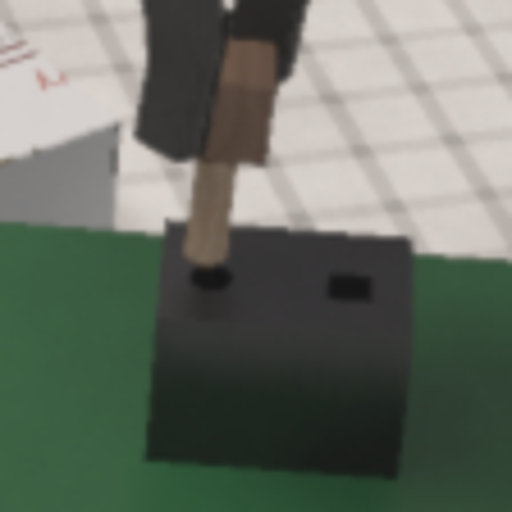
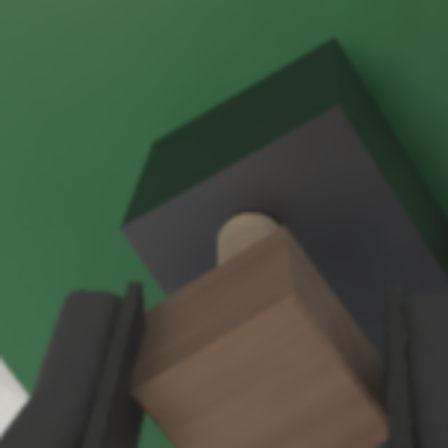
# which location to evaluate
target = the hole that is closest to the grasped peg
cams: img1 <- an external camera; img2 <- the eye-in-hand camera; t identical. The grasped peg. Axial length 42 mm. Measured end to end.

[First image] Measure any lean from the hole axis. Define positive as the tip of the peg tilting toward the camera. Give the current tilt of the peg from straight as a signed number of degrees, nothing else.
4
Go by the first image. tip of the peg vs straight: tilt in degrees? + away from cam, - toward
-4°
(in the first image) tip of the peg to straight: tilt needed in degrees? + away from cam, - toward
+4°
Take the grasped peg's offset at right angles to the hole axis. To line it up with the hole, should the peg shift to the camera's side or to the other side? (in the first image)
the camera's side
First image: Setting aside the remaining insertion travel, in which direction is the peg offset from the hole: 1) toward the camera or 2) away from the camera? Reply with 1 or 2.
2
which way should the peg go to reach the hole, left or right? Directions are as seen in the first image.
right
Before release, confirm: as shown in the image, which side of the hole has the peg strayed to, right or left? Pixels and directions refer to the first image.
Left
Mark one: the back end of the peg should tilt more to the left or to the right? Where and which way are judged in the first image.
left
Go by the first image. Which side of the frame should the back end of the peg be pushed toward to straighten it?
Left
